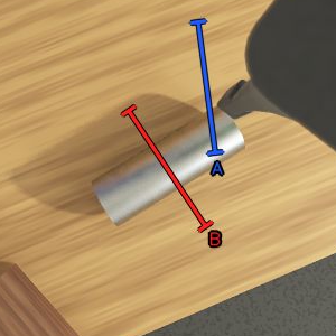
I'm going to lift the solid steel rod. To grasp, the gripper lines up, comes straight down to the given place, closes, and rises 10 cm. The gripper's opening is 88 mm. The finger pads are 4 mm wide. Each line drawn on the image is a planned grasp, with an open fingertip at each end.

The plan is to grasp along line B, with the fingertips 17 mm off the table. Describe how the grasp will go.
It's held firmly, and lifts cleanly.
